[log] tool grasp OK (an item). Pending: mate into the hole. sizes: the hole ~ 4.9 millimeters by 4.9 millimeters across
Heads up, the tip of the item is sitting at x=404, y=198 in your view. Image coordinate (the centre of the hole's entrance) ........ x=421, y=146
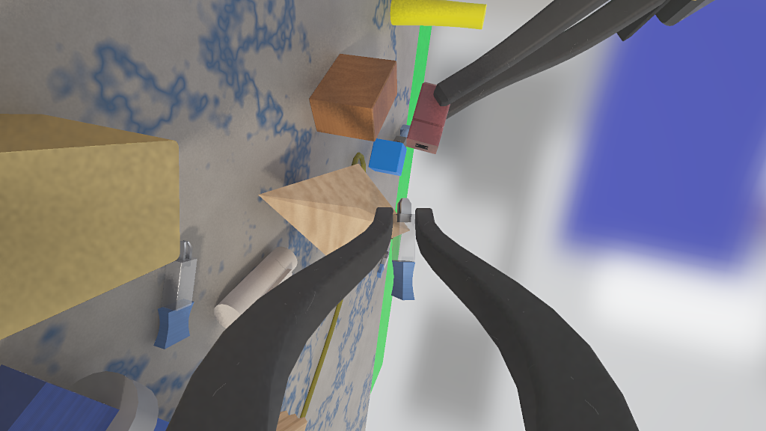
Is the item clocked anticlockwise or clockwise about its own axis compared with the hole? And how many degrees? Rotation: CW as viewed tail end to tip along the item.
Hard to tell from this view: probably between 34° clockwise and 9° anticlockwise. I'd look again from closer, or from another side.
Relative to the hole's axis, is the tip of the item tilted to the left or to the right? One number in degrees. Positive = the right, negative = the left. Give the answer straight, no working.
-14
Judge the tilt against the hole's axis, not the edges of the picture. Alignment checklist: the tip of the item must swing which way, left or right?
right
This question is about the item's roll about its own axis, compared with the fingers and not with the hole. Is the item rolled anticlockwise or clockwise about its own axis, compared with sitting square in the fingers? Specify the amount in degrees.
Can't tell exactly from this view: somewhere between 38° clockwise and 6° anticlockwise. I'd look again from closer, or from another side.
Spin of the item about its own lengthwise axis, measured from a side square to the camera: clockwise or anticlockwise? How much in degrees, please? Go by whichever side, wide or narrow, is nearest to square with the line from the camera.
Unclear from this view: probably between 47° clockwise and 4° clockwise. A closer look or another angle would help.
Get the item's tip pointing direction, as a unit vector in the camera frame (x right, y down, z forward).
[0.02, -1.00, 0.06]
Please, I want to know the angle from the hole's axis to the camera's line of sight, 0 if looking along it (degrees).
75°
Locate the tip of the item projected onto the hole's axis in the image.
x=406, y=199
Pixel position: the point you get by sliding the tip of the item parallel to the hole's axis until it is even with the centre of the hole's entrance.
x=419, y=145
